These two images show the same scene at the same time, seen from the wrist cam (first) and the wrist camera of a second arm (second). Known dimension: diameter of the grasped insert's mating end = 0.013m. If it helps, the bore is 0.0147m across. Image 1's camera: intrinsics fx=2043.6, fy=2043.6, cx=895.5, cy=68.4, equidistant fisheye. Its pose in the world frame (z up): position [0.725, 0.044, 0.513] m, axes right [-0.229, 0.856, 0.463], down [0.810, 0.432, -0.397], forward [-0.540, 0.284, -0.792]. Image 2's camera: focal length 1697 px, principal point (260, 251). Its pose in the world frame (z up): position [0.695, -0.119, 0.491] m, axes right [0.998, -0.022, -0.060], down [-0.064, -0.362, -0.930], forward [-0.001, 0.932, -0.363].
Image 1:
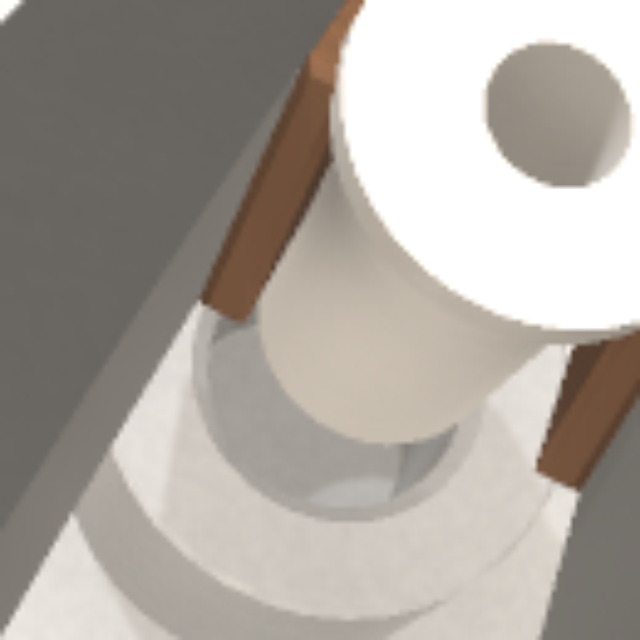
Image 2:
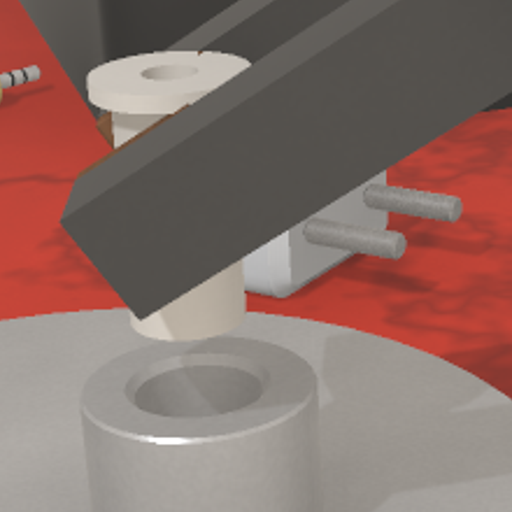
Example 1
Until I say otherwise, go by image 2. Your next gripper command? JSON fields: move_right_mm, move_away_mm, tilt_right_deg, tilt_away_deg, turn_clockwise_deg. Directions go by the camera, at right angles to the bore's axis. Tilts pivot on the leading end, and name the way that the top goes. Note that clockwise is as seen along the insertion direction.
{"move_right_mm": 0.5, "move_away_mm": -0.1, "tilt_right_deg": 0, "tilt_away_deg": 0, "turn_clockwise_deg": 0}
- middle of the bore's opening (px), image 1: (341, 372)
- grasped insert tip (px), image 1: (381, 320)
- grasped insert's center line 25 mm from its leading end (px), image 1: (533, 144)
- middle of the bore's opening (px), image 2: (198, 384)
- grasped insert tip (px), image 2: (188, 316)
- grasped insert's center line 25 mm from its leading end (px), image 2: (171, 101)
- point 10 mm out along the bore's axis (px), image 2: (191, 303)
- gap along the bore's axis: 8.4 mm
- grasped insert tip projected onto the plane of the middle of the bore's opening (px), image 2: (193, 384)
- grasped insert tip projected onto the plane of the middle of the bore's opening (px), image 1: (344, 364)
